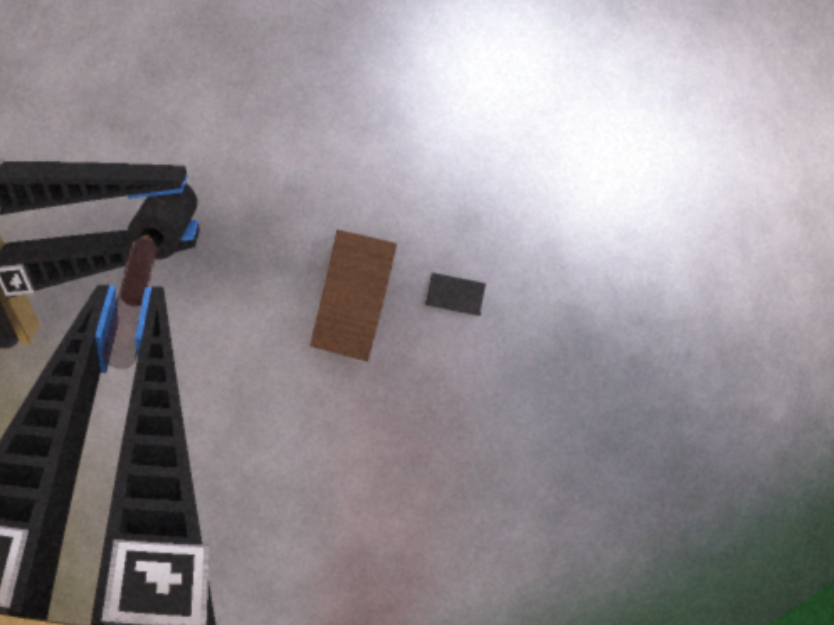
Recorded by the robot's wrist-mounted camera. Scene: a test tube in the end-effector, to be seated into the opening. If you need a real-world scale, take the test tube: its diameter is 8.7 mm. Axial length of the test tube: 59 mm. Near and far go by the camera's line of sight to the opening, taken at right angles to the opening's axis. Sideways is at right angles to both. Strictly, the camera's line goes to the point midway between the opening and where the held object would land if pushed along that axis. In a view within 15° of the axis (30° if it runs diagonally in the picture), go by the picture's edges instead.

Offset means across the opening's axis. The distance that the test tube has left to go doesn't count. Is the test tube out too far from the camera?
No
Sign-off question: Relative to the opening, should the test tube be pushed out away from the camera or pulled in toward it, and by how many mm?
Out away from the camera, 12 mm
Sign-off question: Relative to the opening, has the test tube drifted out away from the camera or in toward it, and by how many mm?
In toward the camera, 12 mm
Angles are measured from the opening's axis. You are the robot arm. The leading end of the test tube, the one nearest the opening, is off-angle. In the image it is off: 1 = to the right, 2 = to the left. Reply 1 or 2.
2
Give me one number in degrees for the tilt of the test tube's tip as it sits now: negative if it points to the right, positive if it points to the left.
+9°
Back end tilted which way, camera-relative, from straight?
Toward the camera.
